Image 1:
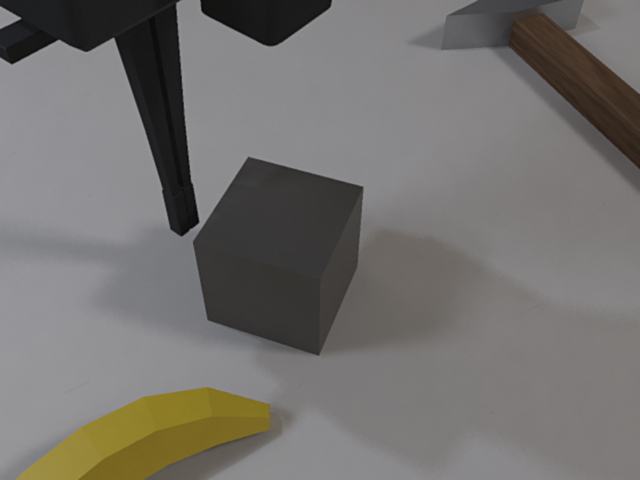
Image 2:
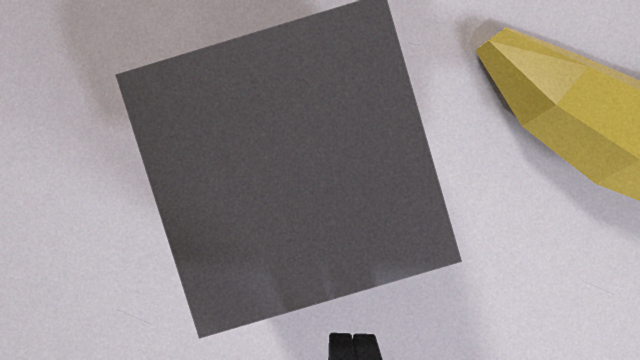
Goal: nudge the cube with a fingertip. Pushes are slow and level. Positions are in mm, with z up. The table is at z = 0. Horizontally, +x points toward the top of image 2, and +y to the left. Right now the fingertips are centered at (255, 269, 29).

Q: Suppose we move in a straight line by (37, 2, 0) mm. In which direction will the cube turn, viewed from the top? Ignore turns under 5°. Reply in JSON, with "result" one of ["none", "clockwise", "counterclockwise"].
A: {"result": "counterclockwise"}

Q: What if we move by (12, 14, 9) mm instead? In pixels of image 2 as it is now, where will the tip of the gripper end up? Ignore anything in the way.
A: (298, 317)

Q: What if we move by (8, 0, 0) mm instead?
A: (351, 318)

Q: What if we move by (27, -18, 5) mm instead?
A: (423, 252)

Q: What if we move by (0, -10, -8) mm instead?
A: (385, 337)

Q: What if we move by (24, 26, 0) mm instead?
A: (254, 260)
